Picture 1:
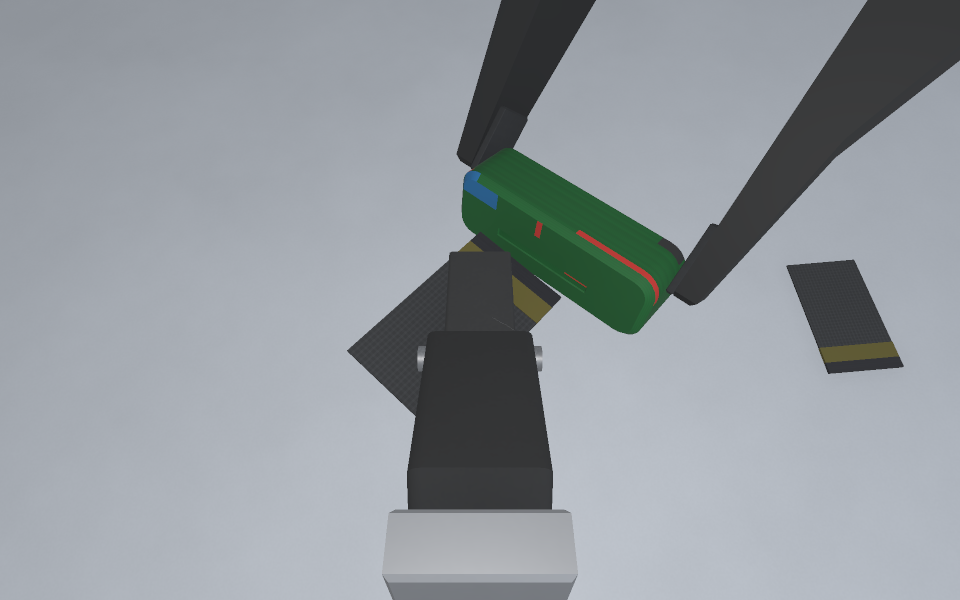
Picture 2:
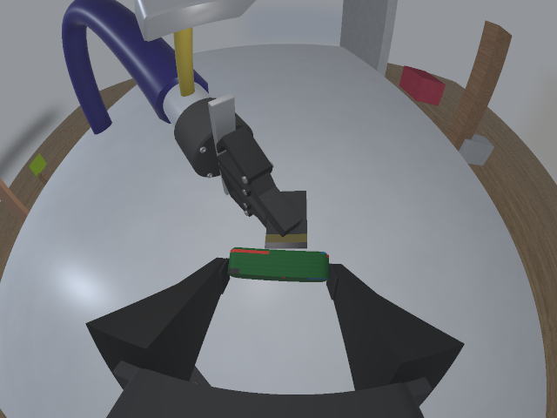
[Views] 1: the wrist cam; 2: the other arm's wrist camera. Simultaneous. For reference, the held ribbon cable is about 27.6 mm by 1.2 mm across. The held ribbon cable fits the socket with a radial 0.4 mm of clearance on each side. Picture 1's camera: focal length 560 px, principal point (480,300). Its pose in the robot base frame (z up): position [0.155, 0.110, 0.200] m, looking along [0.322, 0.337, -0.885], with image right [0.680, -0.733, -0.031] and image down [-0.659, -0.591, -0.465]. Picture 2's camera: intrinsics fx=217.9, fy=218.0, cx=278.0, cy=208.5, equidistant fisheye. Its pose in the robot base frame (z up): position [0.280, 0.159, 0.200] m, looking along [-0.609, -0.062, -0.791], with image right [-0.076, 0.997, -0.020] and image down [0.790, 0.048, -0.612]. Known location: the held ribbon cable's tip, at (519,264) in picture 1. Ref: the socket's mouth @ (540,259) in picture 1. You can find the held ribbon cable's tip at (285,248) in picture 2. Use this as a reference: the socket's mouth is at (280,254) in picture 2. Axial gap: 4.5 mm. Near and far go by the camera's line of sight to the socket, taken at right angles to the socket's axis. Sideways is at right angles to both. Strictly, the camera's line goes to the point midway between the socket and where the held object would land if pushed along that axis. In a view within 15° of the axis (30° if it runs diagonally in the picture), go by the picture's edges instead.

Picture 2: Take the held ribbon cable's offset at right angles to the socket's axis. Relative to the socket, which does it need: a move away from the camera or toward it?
toward
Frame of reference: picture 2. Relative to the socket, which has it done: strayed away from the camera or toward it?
away
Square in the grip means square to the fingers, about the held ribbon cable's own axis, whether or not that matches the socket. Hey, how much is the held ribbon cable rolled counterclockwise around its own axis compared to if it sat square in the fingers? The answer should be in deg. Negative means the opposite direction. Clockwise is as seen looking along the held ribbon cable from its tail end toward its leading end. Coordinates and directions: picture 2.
-14
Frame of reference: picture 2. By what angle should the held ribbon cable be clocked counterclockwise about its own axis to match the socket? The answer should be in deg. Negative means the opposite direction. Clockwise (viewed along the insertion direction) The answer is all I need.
8
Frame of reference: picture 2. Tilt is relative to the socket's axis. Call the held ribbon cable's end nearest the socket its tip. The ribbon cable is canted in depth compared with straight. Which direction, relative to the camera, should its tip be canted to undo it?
Away from the camera
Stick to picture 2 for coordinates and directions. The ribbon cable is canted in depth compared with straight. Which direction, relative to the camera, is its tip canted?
Toward the camera
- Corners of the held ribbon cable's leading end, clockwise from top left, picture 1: (480,231), (561,296), (560,299), (480,234)
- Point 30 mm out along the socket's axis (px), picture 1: (462,327)
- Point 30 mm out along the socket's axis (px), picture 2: (282,211)
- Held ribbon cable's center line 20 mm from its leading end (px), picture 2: (286,221)
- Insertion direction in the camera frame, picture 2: [-0.05, 0.90, -0.43]
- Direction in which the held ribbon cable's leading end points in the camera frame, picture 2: [-0.06, 0.83, -0.56]
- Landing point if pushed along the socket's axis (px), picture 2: (285,255)
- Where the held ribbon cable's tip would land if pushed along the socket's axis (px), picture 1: (530,255)
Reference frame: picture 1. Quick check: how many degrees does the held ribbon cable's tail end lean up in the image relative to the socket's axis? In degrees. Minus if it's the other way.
-3
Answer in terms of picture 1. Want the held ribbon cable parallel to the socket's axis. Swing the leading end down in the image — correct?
Yes
